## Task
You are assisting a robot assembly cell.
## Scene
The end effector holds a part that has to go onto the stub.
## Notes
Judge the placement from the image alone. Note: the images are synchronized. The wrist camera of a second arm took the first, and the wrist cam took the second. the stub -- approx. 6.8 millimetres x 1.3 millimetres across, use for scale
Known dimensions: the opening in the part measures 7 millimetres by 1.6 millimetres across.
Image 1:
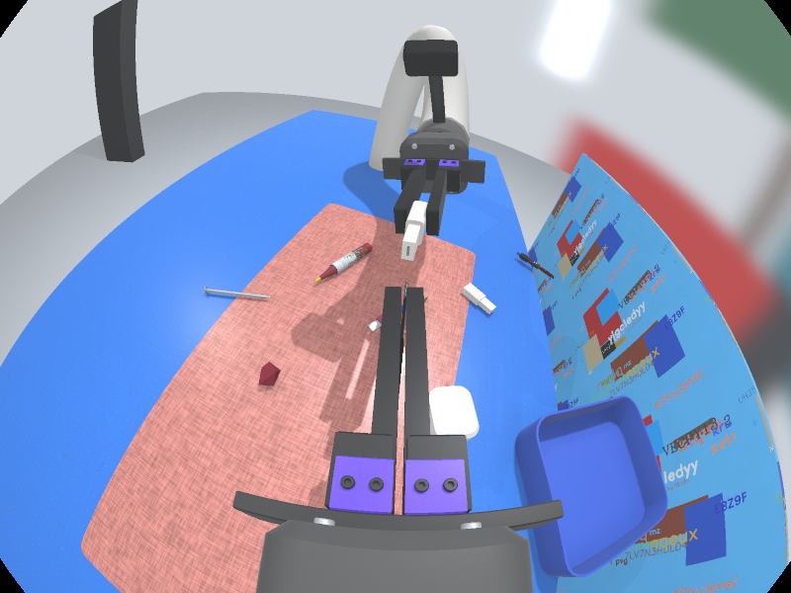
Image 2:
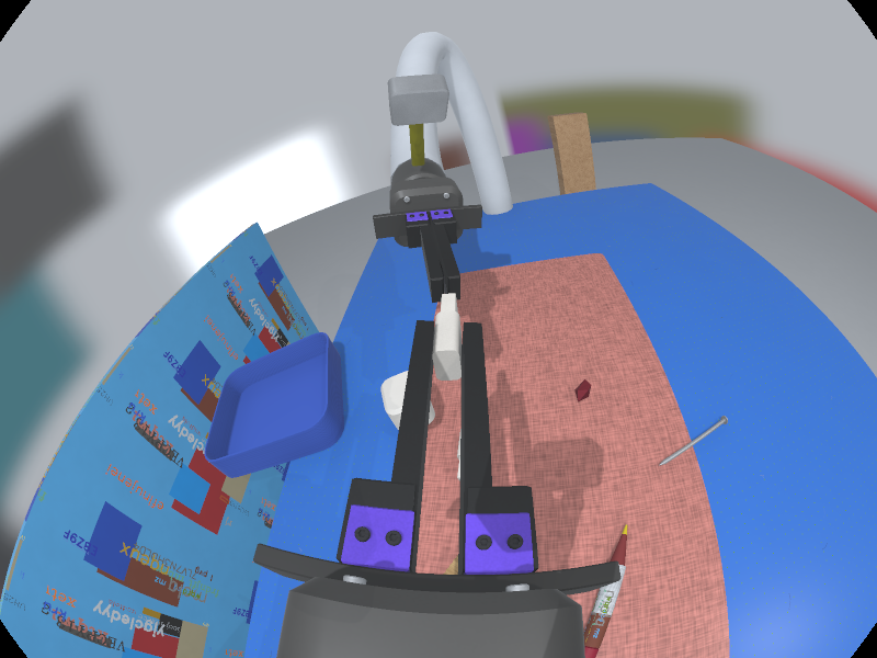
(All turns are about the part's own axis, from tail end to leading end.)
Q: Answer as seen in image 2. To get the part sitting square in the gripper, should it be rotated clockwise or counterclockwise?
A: clockwise
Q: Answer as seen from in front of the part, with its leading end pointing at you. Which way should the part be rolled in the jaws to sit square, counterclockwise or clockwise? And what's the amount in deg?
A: counterclockwise, 8 deg
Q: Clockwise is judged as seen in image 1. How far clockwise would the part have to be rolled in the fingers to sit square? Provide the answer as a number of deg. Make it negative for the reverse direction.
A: -8
